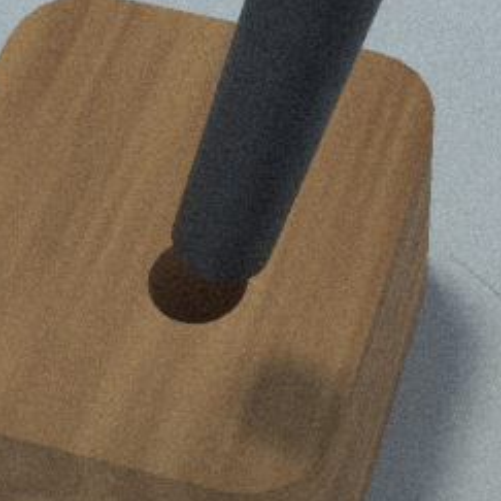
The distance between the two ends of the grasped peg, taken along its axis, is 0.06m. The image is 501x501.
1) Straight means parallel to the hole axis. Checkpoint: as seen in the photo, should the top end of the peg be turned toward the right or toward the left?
left

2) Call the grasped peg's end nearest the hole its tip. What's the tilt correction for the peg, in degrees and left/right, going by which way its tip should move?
17° right

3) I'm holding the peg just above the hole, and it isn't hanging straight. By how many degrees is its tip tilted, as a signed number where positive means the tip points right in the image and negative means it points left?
-17°

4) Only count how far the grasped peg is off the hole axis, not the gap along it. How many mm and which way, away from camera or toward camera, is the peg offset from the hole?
8 mm toward the camera.

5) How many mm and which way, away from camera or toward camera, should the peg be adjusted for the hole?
8 mm away from the camera.

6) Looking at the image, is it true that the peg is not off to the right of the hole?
No
